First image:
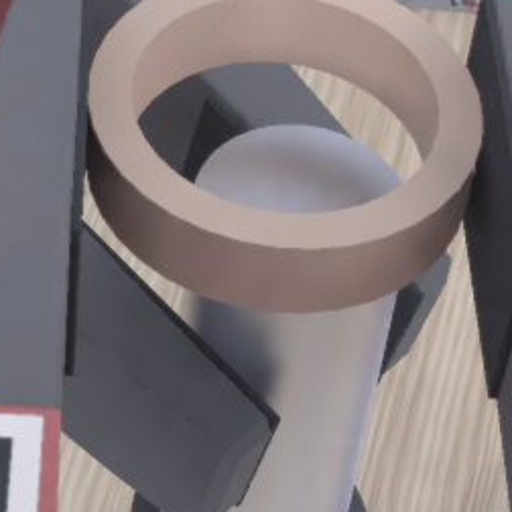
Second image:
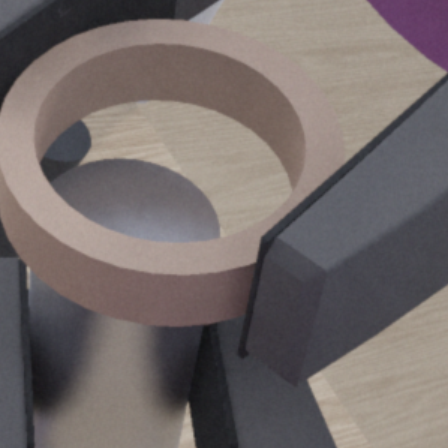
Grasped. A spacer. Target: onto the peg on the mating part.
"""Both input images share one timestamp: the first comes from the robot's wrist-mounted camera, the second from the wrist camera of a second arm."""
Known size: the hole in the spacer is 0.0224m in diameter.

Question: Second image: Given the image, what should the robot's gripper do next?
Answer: Shift the spacer 2.8 mm left. Then push it straight on.
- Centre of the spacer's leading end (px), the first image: (275,165)
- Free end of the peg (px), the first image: (301,206)
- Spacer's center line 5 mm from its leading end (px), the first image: (281,118)
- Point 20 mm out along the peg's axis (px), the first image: (331,23)
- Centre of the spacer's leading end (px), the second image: (162,193)
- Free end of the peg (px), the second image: (126,226)
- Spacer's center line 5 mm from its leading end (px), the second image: (166,154)
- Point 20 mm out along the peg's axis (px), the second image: (146,63)
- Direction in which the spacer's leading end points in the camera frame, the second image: [0.03, 0.64, 0.77]
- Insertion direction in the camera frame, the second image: [0.00, 0.66, 0.75]
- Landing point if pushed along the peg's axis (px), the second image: (156,236)
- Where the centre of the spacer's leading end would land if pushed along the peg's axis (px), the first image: (267,214)
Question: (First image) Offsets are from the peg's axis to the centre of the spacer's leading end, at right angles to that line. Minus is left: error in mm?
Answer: -2.5 mm
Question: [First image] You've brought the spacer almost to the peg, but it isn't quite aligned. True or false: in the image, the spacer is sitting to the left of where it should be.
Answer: True
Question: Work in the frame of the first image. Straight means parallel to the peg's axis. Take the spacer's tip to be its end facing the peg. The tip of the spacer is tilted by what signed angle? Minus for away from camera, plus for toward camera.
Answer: +2°
